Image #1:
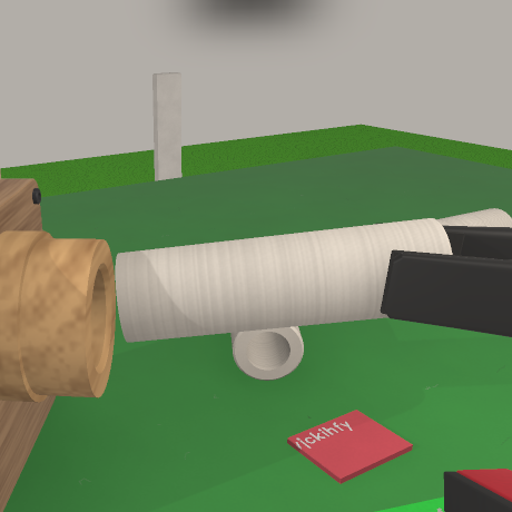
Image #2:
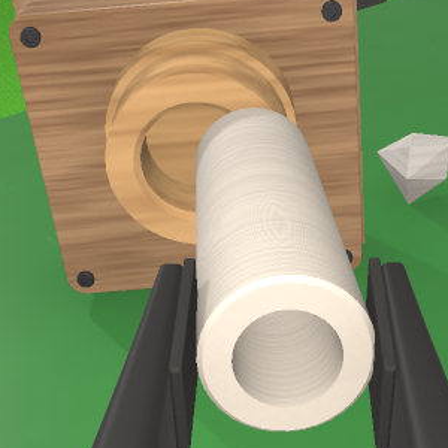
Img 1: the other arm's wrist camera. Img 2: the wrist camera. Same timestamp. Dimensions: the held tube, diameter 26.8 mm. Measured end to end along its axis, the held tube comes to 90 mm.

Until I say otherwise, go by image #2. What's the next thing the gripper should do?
Swing the held tube's back end 2° left and 7° away from the camera, pivoting on its tip. Move the held tube 12.8 mm left and 2.6 mm away from the camera. Then push it straight in.
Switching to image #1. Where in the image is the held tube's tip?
(123, 297)
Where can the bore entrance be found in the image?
(102, 318)
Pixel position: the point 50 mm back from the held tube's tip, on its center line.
(293, 280)
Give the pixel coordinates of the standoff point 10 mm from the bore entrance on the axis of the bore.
(137, 319)
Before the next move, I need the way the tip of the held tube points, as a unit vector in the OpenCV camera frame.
[-0.99, 0.10, 0.11]
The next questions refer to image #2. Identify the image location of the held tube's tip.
(253, 163)
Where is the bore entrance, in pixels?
(198, 163)
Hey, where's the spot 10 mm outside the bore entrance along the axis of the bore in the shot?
(197, 182)
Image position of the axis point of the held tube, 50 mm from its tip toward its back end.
(268, 250)
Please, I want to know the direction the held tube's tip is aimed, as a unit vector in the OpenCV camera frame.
[-0.09, -0.43, 0.90]
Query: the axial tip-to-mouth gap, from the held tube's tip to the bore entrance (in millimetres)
4.1 mm
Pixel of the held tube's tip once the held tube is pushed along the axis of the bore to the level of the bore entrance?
(253, 156)
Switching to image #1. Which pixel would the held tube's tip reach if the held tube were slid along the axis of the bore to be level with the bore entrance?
(110, 297)
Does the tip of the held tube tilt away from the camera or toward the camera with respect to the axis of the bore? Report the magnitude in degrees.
0°
